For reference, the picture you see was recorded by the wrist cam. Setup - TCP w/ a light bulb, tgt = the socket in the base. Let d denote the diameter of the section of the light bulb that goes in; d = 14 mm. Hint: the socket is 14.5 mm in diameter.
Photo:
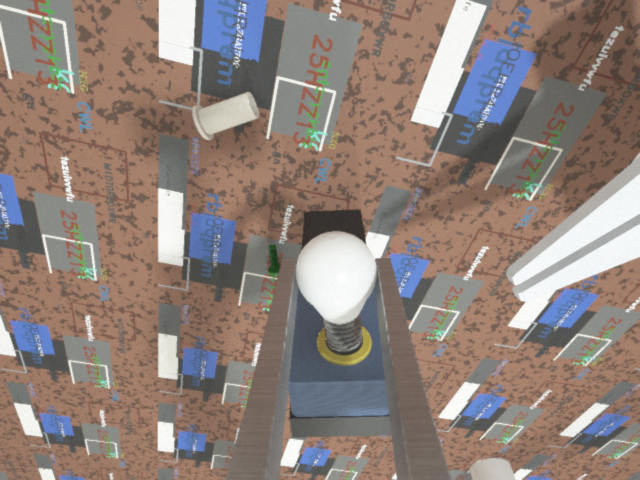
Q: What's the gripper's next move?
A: Swing the light bulb's rear end 4 degrees right and 6 degrees towards the camera, pivoting on its leading end. Shift the light bulb 1 mm away from the camera. Then guide it straight in.
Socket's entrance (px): (344, 340)
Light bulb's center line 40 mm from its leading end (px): (333, 247)
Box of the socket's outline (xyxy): [325, 325, 363, 355]
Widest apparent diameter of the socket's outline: 38 px
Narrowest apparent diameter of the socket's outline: 30 px
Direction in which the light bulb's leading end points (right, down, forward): [0.12, 0.87, 0.48]
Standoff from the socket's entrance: 2 mm
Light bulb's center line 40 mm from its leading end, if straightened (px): (342, 253)
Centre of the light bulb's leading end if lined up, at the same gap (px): (344, 336)
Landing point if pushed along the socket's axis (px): (344, 342)
